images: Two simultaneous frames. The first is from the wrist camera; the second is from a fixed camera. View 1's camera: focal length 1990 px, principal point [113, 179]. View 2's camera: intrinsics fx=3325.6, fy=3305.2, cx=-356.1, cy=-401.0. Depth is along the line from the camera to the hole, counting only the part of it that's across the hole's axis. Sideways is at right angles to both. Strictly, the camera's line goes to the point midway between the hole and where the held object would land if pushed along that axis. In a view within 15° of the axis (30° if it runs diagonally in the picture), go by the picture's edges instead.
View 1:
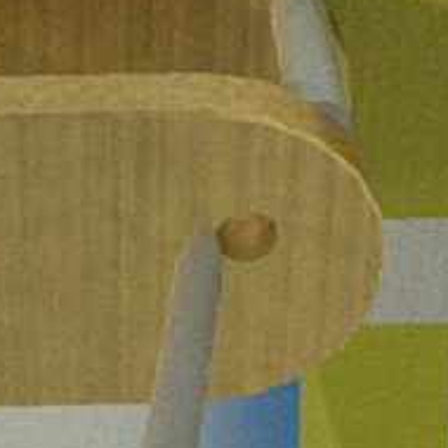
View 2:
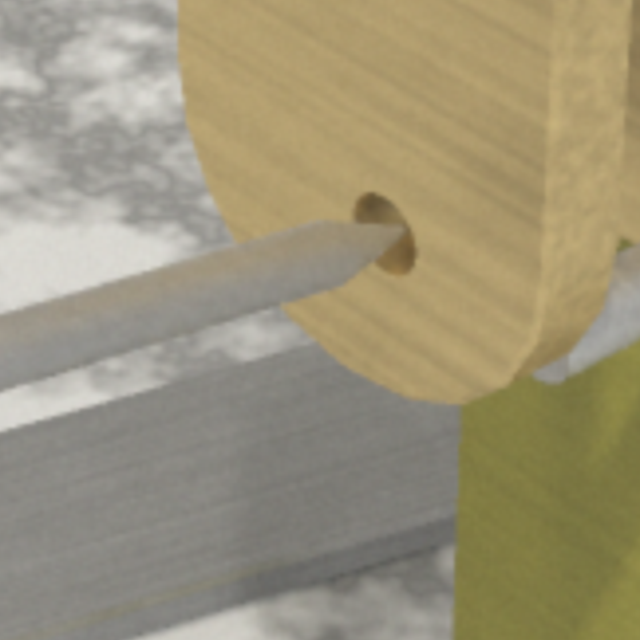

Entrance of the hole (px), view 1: [247, 237]
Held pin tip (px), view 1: [207, 219]
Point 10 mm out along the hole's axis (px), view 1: [258, 316]
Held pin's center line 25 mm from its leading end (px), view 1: [172, 434]
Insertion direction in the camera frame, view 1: [-0.03, -0.60, 0.80]
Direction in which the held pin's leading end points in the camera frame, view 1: [0.14, -0.59, 0.80]
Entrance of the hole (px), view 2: [384, 234]
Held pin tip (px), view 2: [401, 231]
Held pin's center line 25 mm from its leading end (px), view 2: [66, 333]
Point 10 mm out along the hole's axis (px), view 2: [256, 296]
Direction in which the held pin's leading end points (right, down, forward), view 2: [0.84, -0.12, 0.54]
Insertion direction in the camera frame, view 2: [0.84, -0.27, 0.47]
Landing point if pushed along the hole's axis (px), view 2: [435, 215]
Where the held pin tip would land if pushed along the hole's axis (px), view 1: [205, 199]
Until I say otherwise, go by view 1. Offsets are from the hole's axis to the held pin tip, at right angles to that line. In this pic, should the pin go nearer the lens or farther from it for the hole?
Farther
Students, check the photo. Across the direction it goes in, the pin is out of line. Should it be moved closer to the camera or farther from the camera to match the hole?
Farther
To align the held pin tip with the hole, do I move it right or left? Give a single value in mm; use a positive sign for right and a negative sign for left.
3.0
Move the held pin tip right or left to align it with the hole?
Right
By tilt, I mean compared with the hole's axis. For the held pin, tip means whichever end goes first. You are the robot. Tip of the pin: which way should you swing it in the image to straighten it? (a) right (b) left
b
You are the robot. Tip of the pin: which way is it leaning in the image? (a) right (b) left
a
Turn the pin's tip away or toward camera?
toward
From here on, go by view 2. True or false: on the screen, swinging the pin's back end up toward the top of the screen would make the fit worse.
True
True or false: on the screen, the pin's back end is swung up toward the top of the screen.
True
